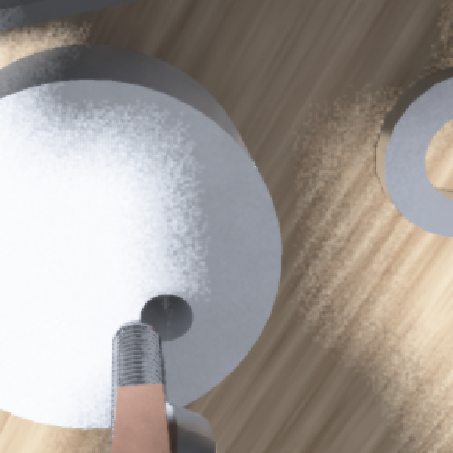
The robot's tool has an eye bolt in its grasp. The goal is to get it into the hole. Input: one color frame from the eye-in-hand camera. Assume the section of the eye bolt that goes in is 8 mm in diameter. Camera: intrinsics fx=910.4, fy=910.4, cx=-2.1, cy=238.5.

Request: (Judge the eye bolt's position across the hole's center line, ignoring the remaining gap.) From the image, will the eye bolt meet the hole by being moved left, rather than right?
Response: No

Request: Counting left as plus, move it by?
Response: -5.0 mm

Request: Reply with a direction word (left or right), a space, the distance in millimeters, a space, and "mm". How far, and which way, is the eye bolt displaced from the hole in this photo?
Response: left 5.0 mm

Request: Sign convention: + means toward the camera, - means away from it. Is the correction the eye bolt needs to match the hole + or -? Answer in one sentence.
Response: The correction is +.

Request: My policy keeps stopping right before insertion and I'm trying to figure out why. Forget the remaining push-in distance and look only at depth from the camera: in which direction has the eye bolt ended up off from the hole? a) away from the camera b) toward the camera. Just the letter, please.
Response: a

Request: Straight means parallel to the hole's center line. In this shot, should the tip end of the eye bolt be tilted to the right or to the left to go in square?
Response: It should be tilted to the left.

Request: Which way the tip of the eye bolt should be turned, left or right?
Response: It should be turned to the left.

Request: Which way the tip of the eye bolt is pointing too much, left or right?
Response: It points too much to the right.
